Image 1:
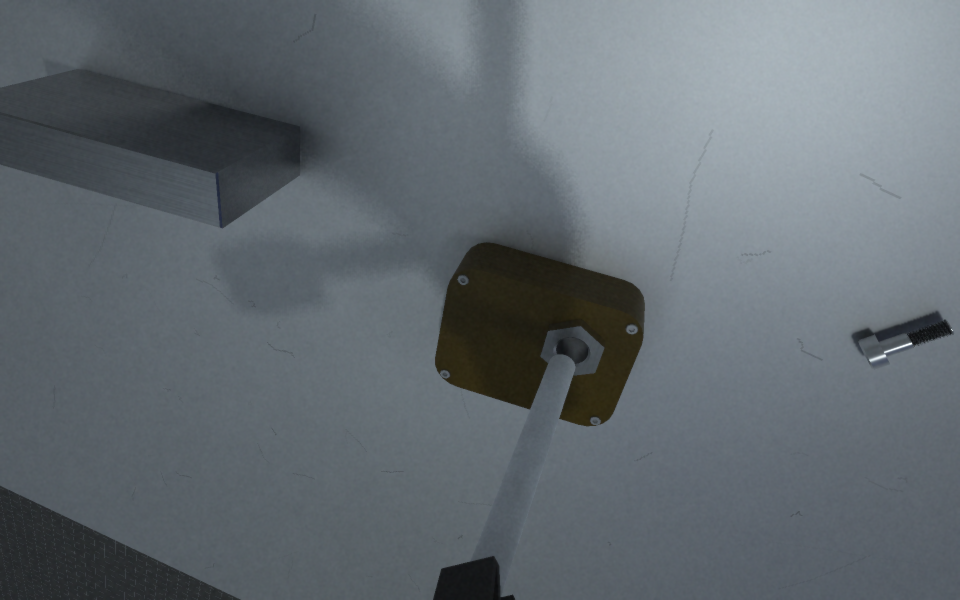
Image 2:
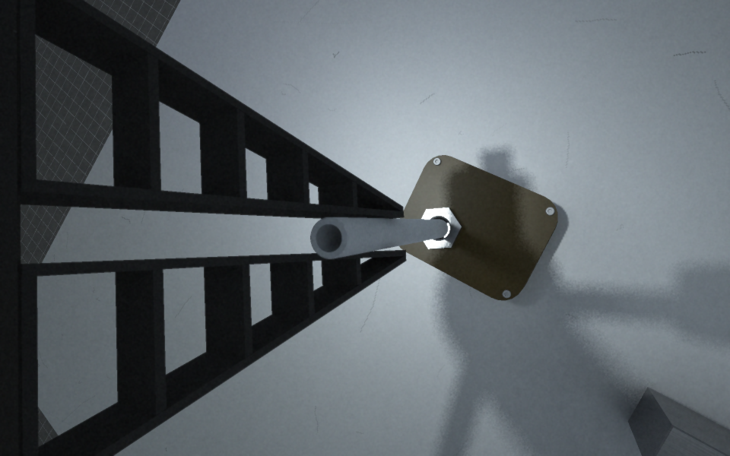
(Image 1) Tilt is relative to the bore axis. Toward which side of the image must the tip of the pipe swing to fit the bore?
Left
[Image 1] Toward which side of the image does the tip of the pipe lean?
Right
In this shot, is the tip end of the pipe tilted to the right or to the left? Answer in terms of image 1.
It's tilted to the right.
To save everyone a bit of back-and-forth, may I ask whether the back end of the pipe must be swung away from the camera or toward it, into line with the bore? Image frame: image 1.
Away
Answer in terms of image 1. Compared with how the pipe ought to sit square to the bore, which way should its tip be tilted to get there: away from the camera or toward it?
Toward it
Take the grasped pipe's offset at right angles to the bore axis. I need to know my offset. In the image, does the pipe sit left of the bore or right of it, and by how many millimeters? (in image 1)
Left of it, 2 mm
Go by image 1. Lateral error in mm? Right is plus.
-2 mm
